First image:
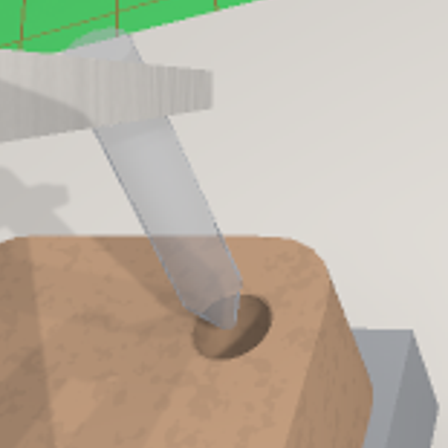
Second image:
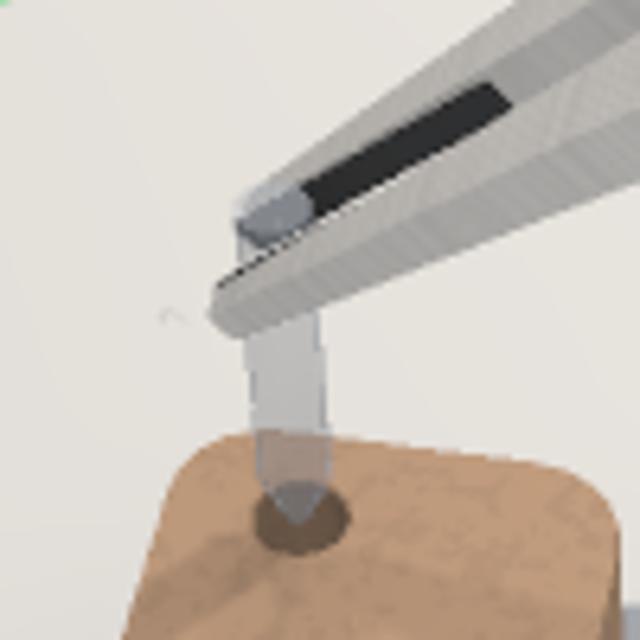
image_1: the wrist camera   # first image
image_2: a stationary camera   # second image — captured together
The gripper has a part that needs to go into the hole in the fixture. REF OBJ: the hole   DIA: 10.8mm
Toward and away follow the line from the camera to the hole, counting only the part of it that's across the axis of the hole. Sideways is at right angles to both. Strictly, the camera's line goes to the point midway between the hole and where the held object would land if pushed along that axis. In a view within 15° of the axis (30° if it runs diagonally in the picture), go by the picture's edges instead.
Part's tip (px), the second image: (298, 518)
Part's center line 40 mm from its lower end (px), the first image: (120, 101)
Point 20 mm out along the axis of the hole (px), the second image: (288, 389)
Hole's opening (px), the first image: (230, 324)
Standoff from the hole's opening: 0.1 mm
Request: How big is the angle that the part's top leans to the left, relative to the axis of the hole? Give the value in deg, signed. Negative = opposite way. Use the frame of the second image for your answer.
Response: 0
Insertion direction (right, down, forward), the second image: [0.10, 0.81, 0.58]
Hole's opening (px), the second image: (299, 516)
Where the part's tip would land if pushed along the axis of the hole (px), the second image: (298, 519)
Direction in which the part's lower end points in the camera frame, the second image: [0.10, 0.81, 0.58]
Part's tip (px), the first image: (228, 323)
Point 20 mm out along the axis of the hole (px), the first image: (181, 222)
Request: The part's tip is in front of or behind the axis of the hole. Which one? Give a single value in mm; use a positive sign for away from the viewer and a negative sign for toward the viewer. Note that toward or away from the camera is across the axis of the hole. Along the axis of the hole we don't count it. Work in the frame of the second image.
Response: -0.3
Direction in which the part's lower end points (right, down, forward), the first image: [0.22, 0.74, 0.64]
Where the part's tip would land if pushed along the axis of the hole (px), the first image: (228, 324)
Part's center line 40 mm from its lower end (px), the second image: (276, 258)
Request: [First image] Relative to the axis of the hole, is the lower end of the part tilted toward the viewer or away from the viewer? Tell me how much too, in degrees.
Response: 0°
